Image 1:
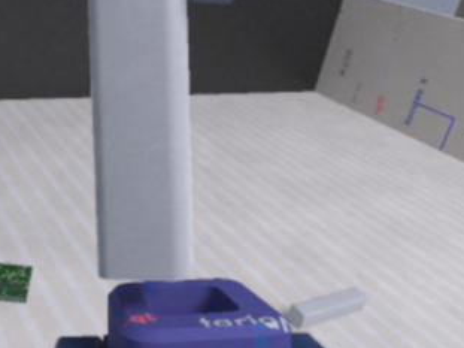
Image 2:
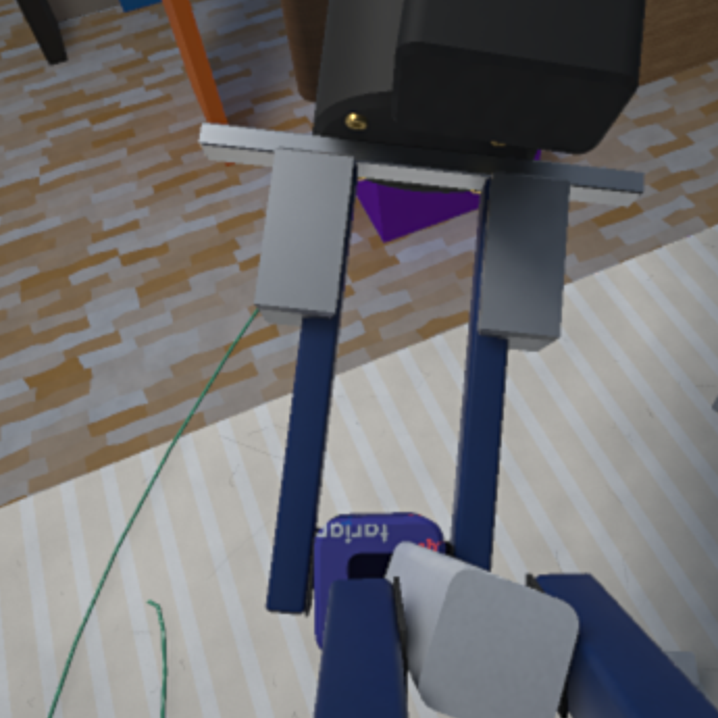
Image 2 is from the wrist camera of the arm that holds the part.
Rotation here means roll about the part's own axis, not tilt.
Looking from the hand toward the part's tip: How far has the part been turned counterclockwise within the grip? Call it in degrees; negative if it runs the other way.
-21

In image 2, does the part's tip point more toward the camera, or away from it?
away

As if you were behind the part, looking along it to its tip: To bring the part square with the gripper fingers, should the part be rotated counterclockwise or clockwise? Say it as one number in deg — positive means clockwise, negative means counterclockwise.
-21
